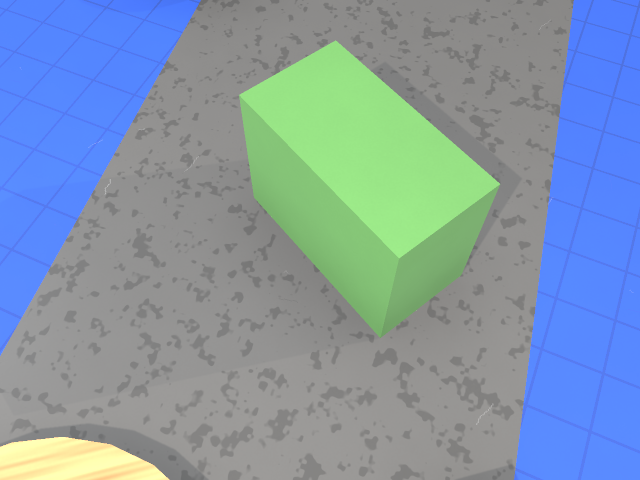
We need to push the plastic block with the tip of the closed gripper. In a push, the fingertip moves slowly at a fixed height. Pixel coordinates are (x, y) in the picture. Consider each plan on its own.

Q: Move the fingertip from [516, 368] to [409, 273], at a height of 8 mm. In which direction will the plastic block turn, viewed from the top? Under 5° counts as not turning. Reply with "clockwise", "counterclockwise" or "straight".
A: straight

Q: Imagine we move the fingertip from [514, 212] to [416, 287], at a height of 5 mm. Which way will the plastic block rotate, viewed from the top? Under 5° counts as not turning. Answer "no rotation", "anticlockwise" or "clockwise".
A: clockwise

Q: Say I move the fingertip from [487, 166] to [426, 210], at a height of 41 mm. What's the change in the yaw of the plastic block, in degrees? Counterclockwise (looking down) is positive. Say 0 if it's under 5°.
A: -24

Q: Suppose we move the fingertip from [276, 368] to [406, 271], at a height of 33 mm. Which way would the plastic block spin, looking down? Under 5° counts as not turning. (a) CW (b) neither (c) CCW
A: c

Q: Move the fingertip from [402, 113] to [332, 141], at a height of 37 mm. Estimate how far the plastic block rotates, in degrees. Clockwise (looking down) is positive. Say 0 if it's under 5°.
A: -31

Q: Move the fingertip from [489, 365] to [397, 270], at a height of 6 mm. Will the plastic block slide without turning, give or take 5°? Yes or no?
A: Yes

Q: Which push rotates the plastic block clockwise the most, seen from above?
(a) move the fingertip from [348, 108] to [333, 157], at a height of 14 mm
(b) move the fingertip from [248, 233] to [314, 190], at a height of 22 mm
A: (b)
